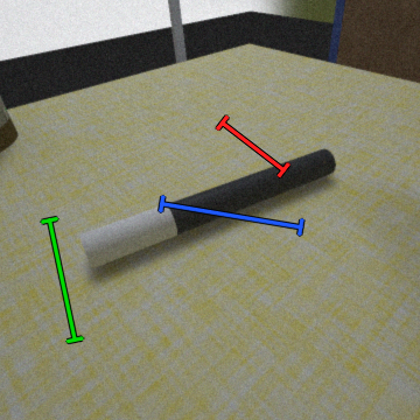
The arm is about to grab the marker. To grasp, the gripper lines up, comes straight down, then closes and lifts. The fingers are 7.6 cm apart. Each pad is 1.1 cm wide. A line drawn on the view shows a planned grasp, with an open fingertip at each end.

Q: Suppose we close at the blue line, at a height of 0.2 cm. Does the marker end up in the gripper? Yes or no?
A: Yes
